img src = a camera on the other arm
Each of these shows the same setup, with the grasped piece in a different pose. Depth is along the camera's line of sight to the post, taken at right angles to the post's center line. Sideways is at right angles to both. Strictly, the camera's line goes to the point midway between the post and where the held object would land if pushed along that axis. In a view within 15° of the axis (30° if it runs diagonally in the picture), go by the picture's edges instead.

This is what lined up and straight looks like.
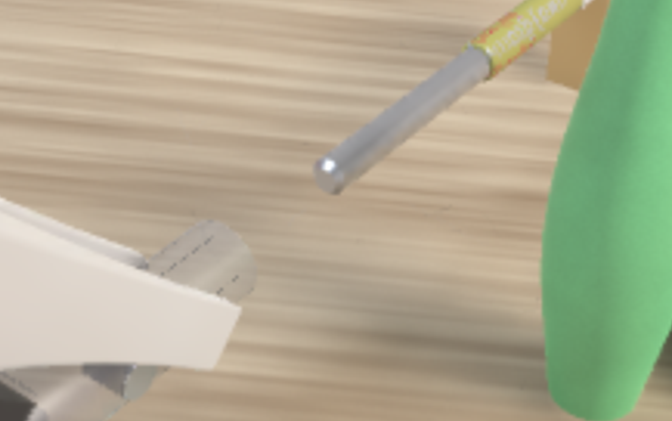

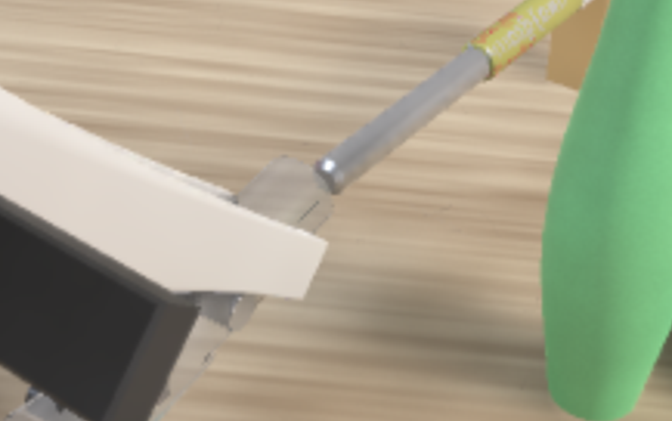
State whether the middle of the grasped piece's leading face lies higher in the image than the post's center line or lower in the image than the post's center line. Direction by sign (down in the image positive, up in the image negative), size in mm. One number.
-1

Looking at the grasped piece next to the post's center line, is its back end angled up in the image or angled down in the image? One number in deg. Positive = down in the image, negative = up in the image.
7

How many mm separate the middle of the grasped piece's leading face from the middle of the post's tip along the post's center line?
6 mm

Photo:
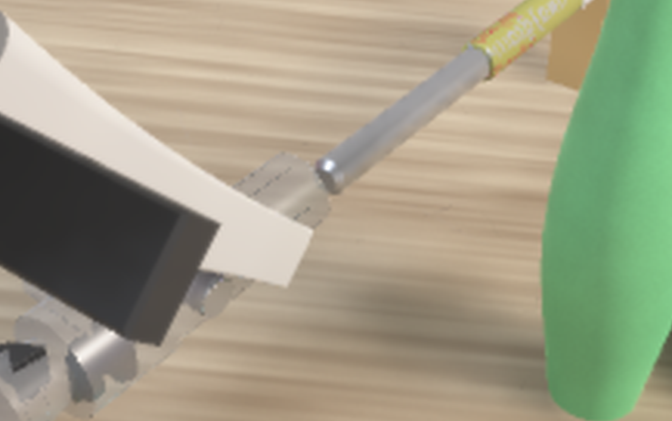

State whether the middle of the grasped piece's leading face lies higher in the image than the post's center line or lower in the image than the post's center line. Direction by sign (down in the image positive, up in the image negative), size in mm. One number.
-2

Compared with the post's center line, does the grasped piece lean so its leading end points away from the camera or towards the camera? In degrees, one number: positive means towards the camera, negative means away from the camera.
6

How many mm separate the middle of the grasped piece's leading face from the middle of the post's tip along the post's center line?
6 mm

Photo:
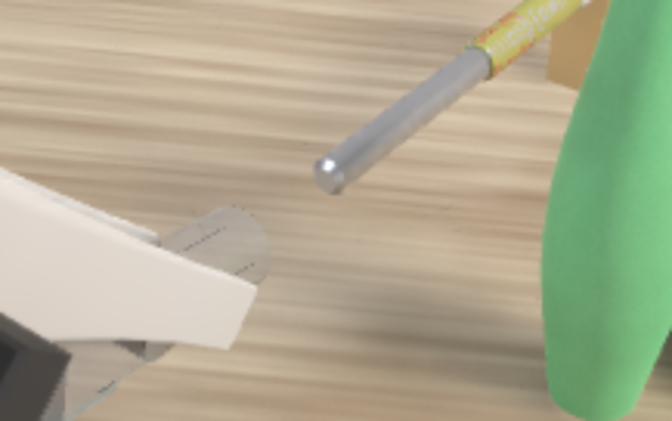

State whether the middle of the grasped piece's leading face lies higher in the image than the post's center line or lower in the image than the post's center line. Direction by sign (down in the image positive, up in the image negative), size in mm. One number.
0

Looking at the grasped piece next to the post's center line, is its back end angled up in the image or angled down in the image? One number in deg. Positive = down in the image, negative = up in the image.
-5

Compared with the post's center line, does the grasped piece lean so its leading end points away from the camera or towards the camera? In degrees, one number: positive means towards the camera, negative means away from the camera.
-8

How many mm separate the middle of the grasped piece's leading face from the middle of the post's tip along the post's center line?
25 mm
